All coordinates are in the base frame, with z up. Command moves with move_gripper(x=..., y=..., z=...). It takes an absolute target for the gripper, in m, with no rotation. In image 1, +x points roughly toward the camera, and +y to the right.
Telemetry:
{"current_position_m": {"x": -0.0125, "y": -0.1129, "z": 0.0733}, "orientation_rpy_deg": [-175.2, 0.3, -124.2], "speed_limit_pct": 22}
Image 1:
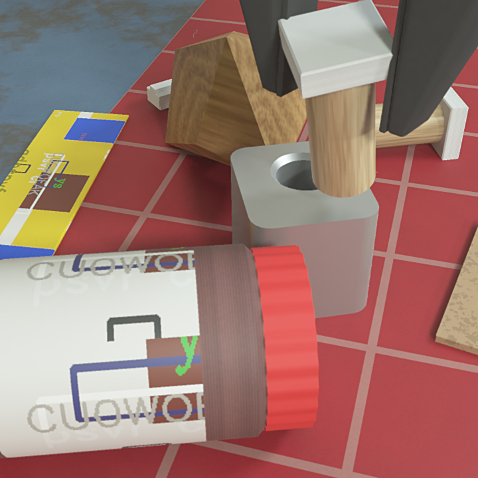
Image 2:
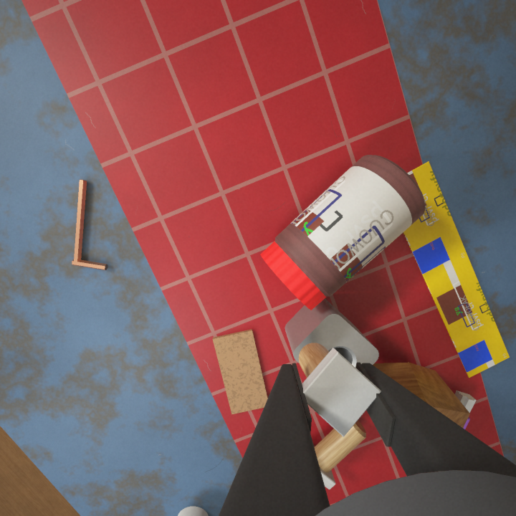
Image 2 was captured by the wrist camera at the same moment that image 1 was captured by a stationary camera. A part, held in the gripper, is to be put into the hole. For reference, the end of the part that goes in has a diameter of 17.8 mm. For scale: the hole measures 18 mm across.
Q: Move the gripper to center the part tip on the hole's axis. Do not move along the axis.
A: move_gripper(x=-0.0300, y=-0.1237, z=0.0733)
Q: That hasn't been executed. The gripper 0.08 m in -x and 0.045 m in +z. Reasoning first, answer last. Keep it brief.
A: Now at {"x": -0.0125, "y": -0.1129, "z": 0.0733}
Move by {"x": -0.0800, "y": 0.0000, "z": 0.0450}
x: -0.0125 - 0.0800 = -0.0925
y: -0.1129 + 0.0000 = -0.1129
z: 0.0733 + 0.0450 = 0.1183
Answer: move_gripper(x=-0.0925, y=-0.1129, z=0.1183)
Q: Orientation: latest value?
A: [-175.2, 0.3, -124.2]
